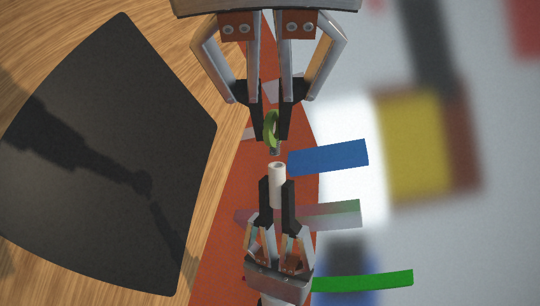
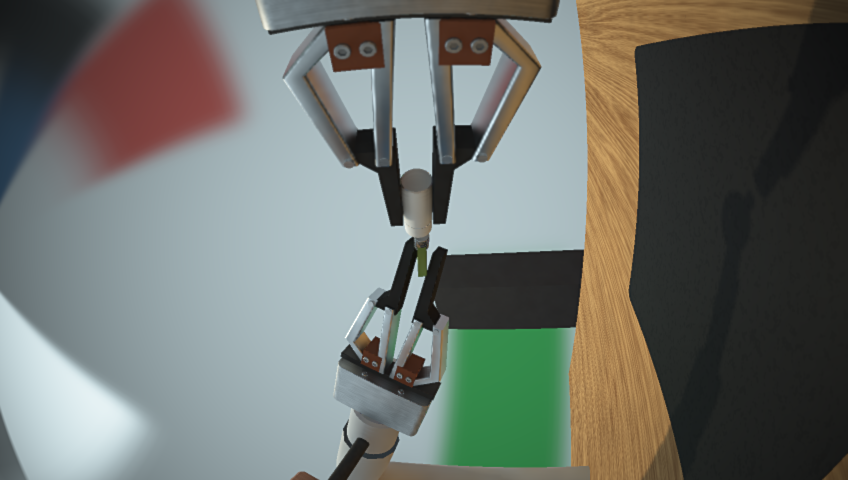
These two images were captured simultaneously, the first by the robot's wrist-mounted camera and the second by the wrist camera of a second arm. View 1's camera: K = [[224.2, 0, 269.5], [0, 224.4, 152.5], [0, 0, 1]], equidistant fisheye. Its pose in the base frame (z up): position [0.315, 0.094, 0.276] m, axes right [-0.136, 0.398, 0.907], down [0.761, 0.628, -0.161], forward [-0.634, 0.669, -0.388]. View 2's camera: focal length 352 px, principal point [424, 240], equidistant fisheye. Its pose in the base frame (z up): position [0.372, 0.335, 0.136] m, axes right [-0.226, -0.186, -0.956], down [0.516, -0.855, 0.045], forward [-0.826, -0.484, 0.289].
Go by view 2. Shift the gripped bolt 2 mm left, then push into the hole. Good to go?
Yes. It's already straight, so go ahead.
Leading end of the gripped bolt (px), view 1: [274, 154]
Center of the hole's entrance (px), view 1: [276, 164]
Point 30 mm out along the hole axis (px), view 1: [275, 133]
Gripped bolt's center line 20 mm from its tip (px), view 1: [274, 132]
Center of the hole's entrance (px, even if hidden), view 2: [418, 226]
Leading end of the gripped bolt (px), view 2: [421, 235]
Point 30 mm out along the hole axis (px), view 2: [419, 249]
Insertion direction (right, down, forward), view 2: [-0.01, -0.50, -0.87]
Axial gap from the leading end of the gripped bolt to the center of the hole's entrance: 10 mm
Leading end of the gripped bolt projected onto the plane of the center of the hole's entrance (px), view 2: [421, 226]
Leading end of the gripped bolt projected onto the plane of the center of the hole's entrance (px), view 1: [274, 164]

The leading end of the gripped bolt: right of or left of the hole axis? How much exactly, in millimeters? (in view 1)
2 mm left

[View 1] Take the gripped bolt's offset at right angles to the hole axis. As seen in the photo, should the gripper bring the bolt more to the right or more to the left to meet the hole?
It should bring it more to the right.

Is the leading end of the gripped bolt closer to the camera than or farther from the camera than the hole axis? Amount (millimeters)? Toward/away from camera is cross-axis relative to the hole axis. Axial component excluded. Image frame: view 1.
1 mm farther

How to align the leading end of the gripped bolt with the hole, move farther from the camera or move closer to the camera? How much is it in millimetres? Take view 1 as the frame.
1 mm closer
